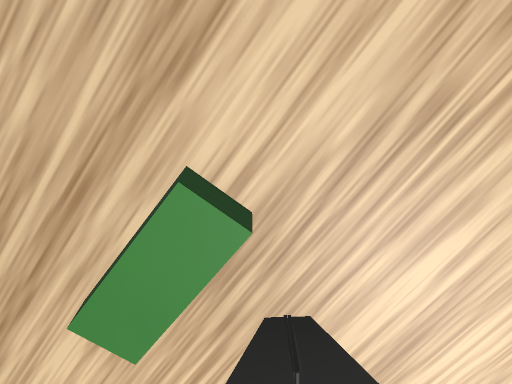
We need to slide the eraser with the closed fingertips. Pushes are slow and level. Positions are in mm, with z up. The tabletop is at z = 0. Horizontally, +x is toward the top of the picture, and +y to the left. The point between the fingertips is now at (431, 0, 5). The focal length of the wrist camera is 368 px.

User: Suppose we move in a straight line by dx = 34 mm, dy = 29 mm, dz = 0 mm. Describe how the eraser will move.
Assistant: It slides, and turns counterclockwise by about 35° (seen from above).
